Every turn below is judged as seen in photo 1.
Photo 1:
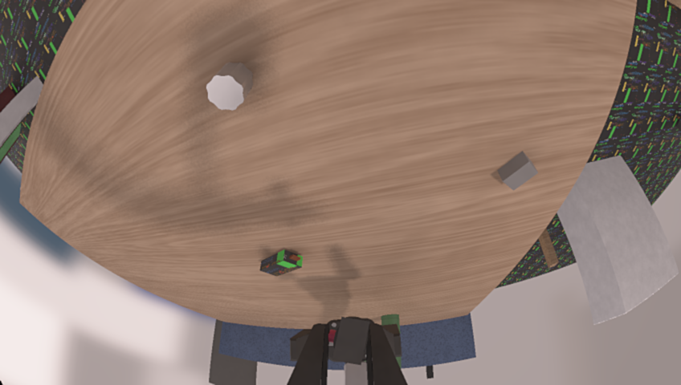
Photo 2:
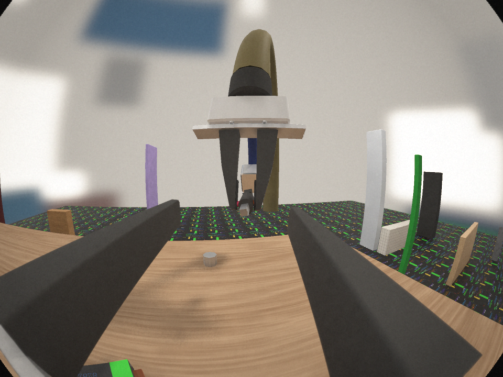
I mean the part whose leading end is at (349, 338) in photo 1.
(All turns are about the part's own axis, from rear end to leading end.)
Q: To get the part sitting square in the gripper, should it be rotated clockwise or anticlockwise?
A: anticlockwise
